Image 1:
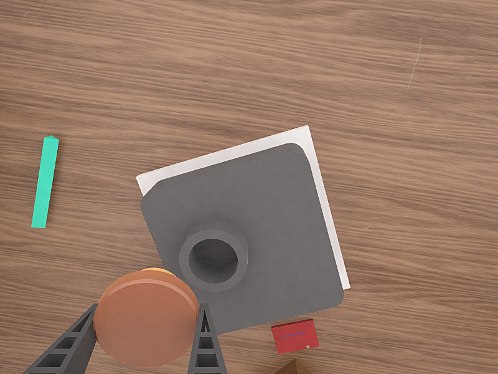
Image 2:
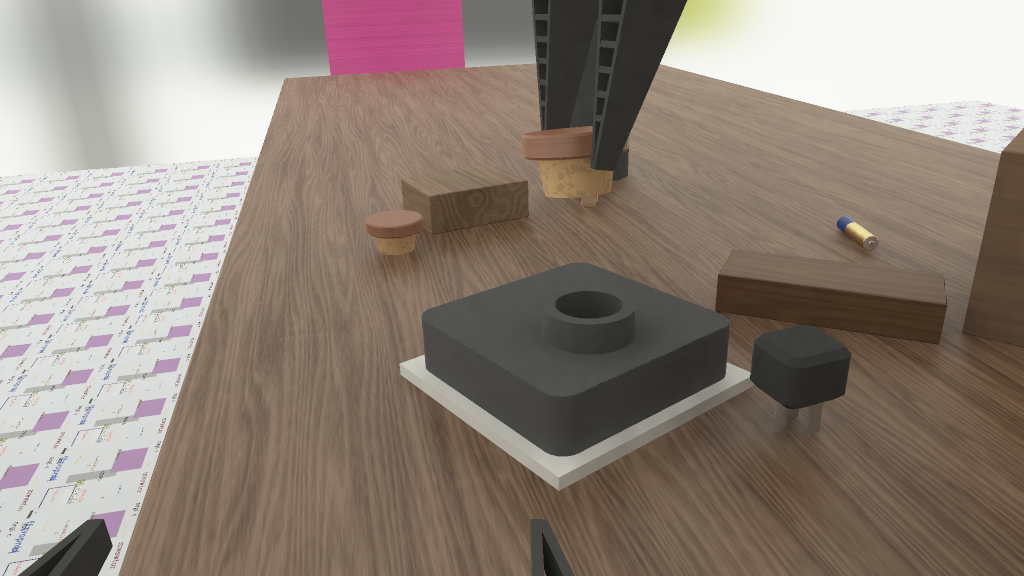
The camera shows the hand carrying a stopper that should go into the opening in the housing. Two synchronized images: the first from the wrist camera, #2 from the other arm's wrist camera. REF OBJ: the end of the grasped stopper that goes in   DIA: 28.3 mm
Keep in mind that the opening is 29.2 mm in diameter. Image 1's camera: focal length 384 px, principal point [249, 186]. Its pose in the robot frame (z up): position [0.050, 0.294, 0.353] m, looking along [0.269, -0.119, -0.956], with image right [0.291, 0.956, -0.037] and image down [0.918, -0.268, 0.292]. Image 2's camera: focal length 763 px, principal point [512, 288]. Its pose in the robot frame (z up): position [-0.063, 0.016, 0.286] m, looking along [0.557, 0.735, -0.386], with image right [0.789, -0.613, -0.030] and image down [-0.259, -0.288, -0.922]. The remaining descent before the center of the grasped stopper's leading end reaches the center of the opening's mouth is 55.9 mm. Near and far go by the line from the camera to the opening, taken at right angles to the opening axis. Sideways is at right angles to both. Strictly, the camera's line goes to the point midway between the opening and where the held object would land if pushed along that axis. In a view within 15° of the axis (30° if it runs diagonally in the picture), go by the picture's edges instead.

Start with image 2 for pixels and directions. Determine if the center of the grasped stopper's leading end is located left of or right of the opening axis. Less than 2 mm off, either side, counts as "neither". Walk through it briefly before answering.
Leading end at [578, 192], opening at [588, 304]
Gap along the axis ≈ 55.9 mm
Pushed straight in, it lands at [577, 326]
Its miss has a component of 10.8 px left
Scale that way ≈ 2.41 px/mm
Offset = 10.8 / 2.41 = 4.5 mm
Answer: Left

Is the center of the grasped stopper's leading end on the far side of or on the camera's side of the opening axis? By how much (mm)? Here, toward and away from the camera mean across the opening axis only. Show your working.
Image 2: leading end at [578, 192], opening at [588, 304]
Image 1: leading end at [154, 293], opening at [213, 261]
Let g be the gap along the axis, d the offset away from image 2's camera, and s the offset to the right in image 2
s ≈ -4.5 mm
In image 2 it looks 41.8 mm out along the axis: 0.91 g + 0.41 d = 41.8
In image 1 it looks -21.4 mm across the axis (right is positive): 0.98 d - 0.19 s = -21.4
Solving: g = 56.2 mm, d = -22.7 mm
Answer: Camera's side, 22.7 mm

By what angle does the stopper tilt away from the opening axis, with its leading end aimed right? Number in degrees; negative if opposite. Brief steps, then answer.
Leading end at [578, 192]
20 mm back along its center line: [574, 138]
If it were straight, that would be at [578, 139]
The difference has a component of 3.6 px left
At about 2.73 px/mm, that's 3.6 / 2.73 = 1.3 mm
Its tail end leans asin(1.3 / 20) = 4° that way, so its leading end points right
Answer: 4

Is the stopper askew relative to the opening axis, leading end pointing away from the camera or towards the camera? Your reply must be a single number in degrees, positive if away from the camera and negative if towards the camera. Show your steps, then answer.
If it were straight, the stopper would be seen about 74° from end-on
It's seen about 82° from end-on
Its tail end leans 82 - 74 = 8° away from the camera, so its leading end points towards the camera
Answer: -8
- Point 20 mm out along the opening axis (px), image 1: [208, 279]
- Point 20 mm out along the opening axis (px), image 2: [589, 260]
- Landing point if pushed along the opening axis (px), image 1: [180, 239]

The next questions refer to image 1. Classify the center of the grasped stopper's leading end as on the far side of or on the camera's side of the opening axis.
Camera's side

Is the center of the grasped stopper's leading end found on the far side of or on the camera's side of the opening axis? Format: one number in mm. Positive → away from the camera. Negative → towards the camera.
-6.6
